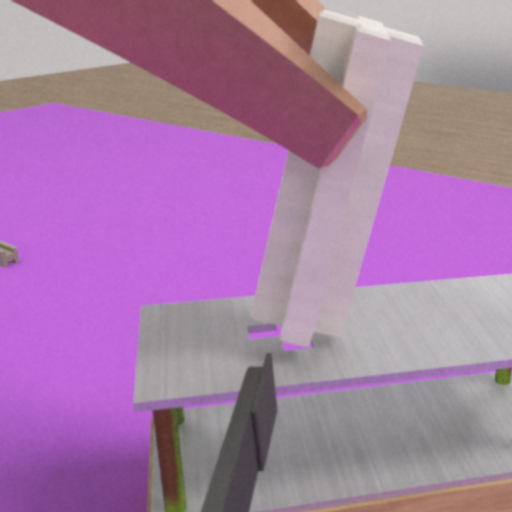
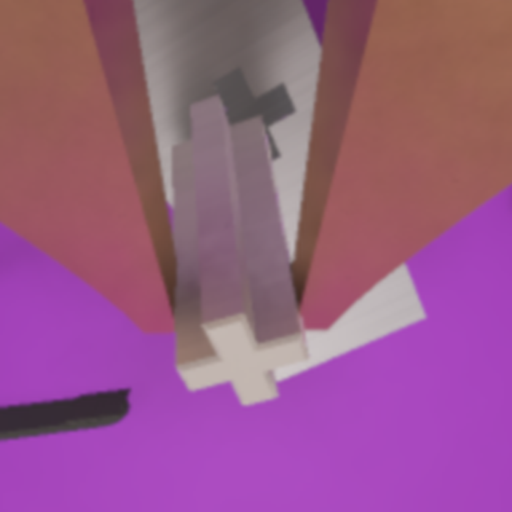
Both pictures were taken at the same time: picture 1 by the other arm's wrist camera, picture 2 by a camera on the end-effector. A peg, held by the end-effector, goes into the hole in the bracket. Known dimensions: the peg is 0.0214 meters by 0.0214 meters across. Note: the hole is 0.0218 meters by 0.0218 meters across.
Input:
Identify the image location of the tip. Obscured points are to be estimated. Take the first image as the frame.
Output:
(295, 323)
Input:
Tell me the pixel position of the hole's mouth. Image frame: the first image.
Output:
(292, 328)
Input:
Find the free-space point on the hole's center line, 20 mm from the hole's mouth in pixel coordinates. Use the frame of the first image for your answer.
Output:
(290, 252)
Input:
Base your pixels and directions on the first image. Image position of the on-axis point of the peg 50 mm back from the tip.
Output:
(348, 119)
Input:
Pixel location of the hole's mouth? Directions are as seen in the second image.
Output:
(248, 121)
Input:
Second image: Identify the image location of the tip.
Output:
(219, 142)
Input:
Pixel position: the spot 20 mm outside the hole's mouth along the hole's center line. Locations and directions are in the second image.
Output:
(250, 146)
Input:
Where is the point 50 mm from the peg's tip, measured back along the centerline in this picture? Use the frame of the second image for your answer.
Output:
(235, 286)
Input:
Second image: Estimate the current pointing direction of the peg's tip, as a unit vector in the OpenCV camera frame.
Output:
[-0.07, -0.80, 0.60]
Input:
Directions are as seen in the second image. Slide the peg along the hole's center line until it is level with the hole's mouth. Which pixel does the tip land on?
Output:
(220, 136)
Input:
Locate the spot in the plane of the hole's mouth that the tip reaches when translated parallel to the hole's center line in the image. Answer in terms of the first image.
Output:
(296, 342)
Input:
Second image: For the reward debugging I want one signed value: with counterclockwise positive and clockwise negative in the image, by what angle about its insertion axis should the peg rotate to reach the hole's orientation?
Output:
10°
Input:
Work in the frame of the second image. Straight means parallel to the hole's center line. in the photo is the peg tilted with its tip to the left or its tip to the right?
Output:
left
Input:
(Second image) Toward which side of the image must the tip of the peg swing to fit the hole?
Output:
Right
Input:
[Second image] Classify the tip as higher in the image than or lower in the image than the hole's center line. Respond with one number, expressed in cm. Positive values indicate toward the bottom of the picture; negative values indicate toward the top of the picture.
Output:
0.3
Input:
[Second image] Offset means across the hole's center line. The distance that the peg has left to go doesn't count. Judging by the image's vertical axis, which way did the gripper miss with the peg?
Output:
Down
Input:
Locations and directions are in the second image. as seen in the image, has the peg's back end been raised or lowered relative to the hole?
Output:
it's been lowered.
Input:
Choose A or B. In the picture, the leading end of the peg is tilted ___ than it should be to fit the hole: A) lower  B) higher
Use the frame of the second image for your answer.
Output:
B
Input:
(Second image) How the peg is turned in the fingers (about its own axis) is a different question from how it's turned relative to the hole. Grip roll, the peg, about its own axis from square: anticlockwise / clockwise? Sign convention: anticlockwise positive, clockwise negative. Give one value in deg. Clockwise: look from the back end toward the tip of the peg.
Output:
17
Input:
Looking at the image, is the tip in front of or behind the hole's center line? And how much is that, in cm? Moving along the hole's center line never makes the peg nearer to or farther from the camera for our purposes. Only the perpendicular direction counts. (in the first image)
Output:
in front, 0.7 cm
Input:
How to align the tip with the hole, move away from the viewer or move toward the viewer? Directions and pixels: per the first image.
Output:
away
